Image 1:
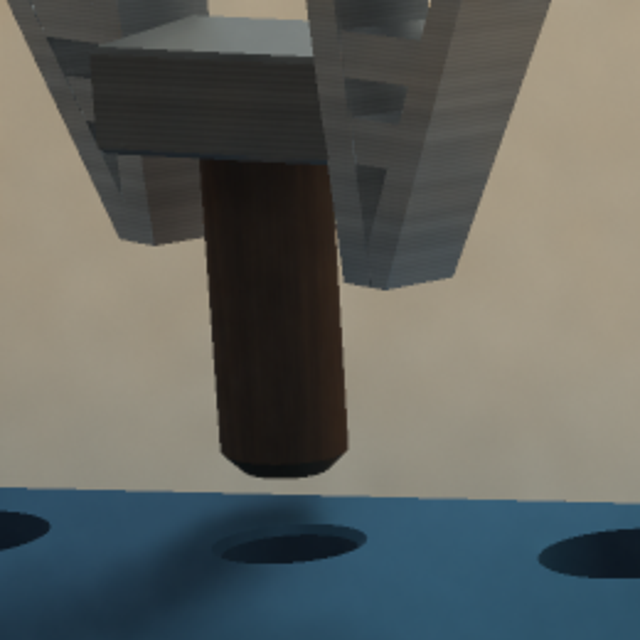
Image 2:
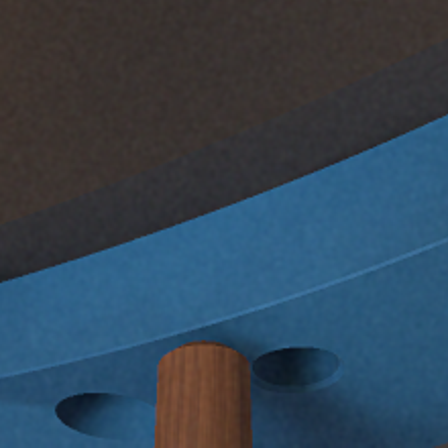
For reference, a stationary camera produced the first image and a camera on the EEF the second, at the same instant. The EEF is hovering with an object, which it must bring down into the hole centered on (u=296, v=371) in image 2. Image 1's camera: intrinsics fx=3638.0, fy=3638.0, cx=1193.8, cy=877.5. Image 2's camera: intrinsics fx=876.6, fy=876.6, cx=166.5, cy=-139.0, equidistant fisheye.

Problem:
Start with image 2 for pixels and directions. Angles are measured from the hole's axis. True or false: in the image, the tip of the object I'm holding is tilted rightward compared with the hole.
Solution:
False

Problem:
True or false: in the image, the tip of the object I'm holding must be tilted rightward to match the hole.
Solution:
True

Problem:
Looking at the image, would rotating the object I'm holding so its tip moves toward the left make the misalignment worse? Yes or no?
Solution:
Yes

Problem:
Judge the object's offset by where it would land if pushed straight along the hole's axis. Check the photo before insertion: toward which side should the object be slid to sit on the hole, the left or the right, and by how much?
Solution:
The right, 11 mm

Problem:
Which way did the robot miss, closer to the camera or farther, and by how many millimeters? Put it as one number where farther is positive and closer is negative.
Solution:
-9 mm

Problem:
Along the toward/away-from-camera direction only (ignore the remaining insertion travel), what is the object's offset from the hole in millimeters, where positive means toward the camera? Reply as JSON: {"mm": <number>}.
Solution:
{"mm": 9}
